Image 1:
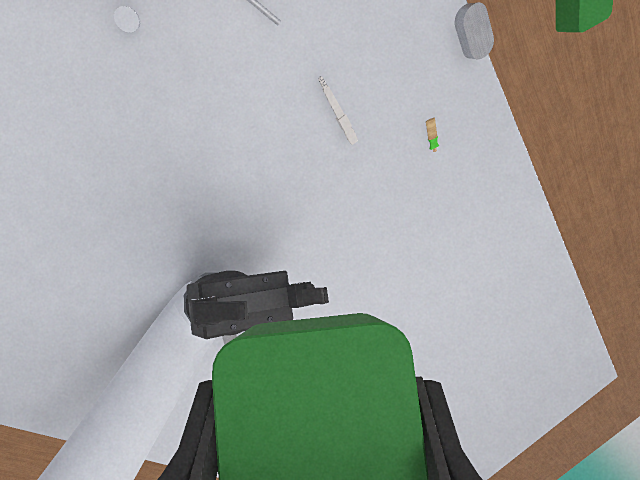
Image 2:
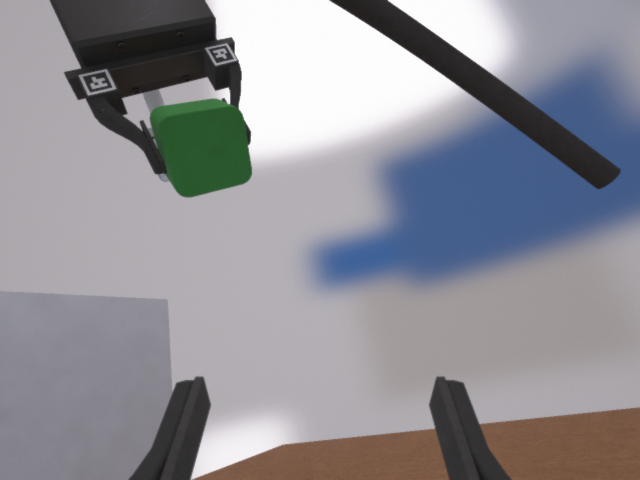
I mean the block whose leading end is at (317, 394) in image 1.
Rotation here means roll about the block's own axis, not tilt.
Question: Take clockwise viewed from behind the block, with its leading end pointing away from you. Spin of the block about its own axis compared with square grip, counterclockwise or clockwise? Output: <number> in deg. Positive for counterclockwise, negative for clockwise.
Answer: 6
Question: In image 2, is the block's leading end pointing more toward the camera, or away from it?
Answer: toward
